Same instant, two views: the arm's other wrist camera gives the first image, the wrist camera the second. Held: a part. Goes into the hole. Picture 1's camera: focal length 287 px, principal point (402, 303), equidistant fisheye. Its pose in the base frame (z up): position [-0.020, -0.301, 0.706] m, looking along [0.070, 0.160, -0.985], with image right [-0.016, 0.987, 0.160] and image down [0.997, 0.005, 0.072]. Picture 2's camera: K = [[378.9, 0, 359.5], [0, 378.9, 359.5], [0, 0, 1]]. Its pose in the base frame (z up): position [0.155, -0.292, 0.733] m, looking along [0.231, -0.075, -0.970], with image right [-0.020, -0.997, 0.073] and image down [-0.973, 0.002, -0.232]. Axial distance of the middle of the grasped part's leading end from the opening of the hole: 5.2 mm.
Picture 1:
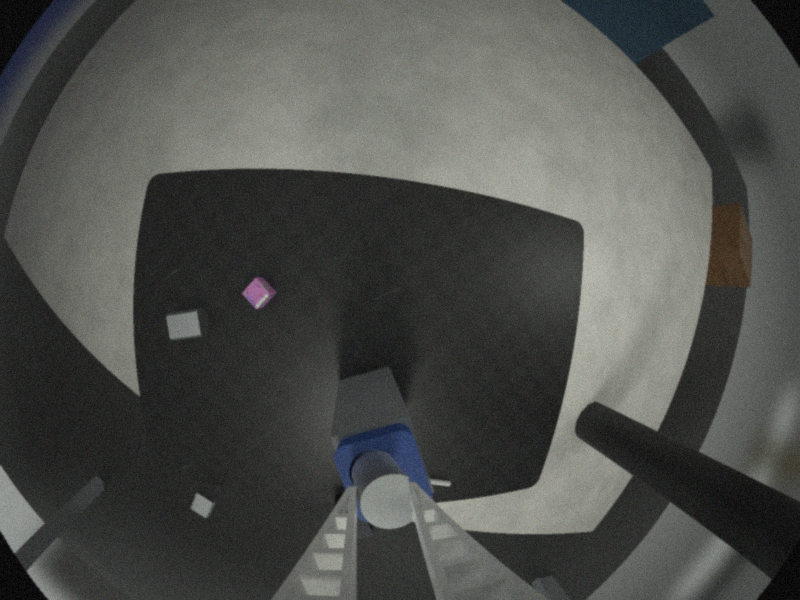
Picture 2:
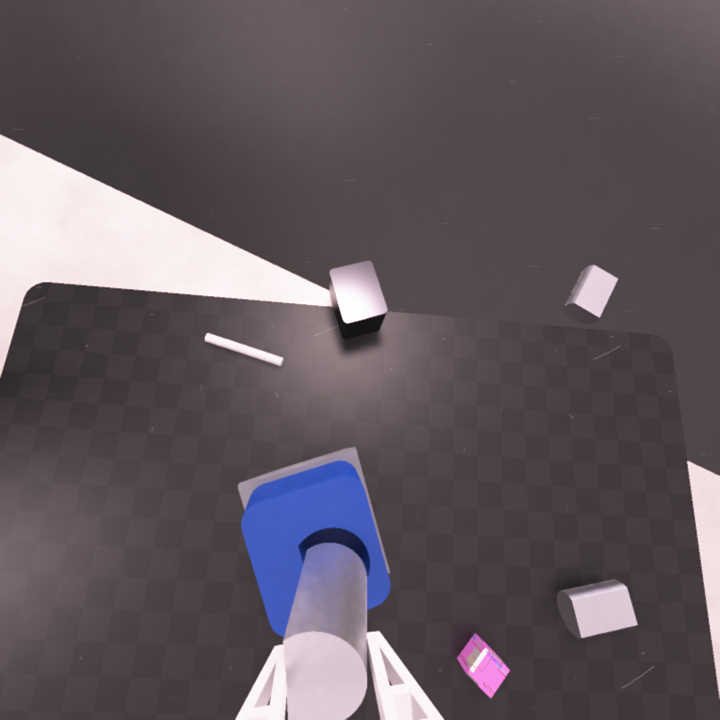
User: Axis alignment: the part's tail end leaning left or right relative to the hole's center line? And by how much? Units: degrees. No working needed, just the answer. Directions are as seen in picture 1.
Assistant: Right, 9°
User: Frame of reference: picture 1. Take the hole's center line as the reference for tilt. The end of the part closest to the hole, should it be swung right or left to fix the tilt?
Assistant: It should be swung right.
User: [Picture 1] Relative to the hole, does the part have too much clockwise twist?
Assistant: Yes.
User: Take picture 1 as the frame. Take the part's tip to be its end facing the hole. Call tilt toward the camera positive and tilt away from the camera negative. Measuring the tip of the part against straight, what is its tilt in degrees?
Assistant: -4°
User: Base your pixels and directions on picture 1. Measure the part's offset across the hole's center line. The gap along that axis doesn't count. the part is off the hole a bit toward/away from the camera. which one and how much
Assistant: toward, 2 mm
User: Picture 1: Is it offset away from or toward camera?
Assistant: Toward
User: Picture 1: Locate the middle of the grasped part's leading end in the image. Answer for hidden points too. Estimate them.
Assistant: (376, 473)
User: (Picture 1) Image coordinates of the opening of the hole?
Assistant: (375, 473)
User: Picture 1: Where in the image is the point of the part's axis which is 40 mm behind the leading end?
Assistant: (389, 496)
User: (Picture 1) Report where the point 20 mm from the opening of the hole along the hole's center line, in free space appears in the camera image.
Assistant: (375, 485)
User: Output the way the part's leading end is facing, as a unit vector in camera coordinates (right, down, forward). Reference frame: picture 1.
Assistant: [-0.25, 0.25, 0.94]
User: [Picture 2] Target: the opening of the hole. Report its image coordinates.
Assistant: (330, 567)
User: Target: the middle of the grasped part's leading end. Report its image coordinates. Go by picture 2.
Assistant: (329, 578)
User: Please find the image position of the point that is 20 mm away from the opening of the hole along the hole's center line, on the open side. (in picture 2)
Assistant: (334, 595)
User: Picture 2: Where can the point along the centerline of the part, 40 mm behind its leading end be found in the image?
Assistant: (318, 658)
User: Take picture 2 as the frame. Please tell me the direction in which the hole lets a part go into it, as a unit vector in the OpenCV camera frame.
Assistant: [-0.15, -0.03, 0.99]
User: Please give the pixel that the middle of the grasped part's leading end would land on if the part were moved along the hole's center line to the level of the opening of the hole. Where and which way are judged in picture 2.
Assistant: (329, 571)
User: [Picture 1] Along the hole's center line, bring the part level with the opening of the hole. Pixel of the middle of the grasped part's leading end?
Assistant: (376, 470)
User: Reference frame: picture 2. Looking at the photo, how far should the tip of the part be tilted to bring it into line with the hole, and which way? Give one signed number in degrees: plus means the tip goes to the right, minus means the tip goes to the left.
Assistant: -10°
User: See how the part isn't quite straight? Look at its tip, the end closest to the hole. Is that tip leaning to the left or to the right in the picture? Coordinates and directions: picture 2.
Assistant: Right
